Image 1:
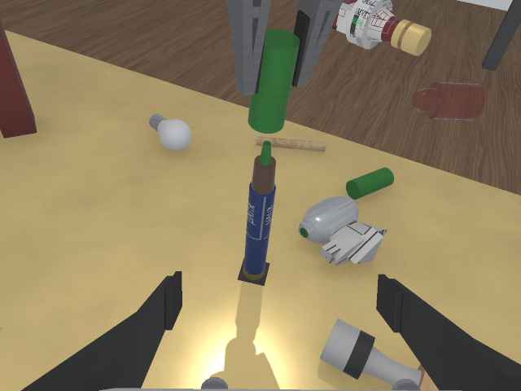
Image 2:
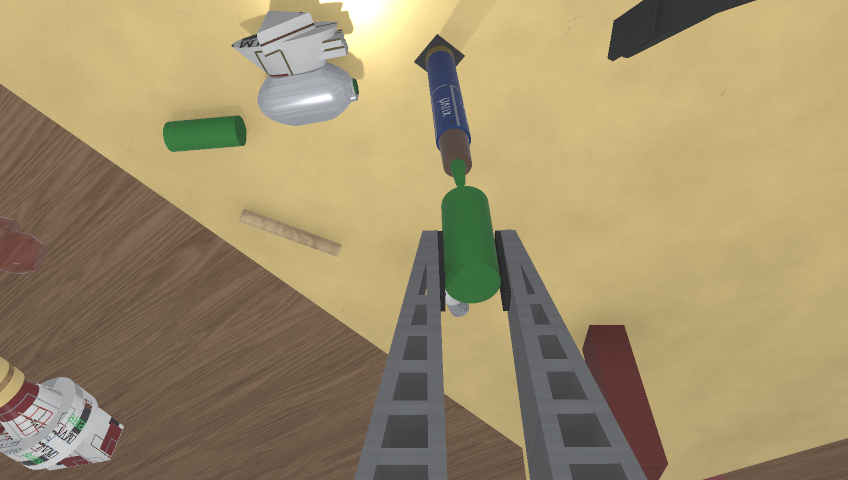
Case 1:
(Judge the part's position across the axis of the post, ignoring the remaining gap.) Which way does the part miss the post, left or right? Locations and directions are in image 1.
left
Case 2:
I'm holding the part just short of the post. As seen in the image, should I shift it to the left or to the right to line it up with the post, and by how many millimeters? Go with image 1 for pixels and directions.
To the right, 1.3 mm
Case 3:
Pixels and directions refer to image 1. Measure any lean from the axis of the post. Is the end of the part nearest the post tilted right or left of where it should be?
left
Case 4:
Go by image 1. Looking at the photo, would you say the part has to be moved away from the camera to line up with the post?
No
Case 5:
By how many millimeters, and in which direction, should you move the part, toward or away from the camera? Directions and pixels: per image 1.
1.4 mm toward the camera
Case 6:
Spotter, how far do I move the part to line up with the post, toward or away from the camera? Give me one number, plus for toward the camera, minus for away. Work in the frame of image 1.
+1.4 mm
